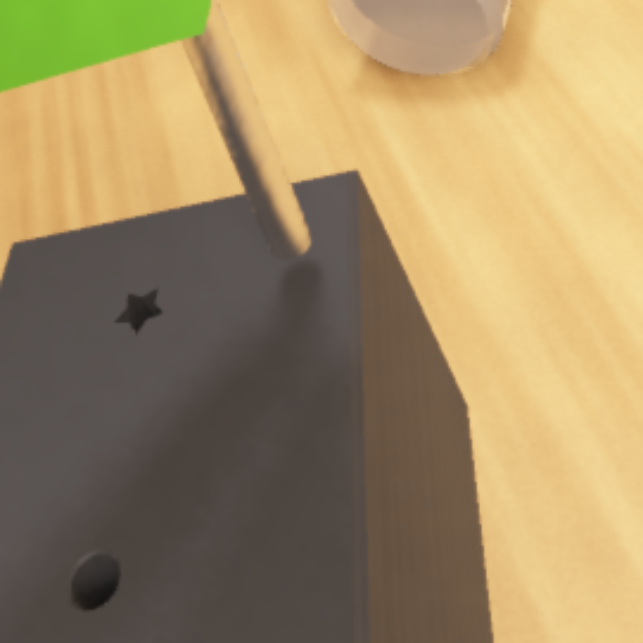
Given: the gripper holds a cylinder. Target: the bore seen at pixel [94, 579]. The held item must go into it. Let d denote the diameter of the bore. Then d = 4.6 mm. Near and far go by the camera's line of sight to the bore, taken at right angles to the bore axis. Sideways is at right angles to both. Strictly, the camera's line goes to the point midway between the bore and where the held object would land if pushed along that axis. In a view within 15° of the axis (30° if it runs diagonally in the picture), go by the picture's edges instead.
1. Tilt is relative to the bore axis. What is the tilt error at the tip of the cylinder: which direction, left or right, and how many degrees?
Left, 3°
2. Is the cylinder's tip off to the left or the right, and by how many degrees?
The left, 3°
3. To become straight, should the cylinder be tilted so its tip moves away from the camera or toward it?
It should be tilted so its tip moves toward the camera.
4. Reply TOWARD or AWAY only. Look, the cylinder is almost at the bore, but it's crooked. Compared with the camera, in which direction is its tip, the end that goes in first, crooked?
AWAY
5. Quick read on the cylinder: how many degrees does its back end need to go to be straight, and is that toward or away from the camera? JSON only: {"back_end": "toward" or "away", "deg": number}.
{"back_end": "away", "deg": 5}
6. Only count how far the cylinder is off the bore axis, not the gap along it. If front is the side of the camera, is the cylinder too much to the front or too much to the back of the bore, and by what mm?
Too much to the back, 14.1 mm.
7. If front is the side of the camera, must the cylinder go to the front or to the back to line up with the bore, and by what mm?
To the front, 14.1 mm.
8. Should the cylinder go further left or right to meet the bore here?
left
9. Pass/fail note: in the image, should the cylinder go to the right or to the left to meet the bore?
To the left
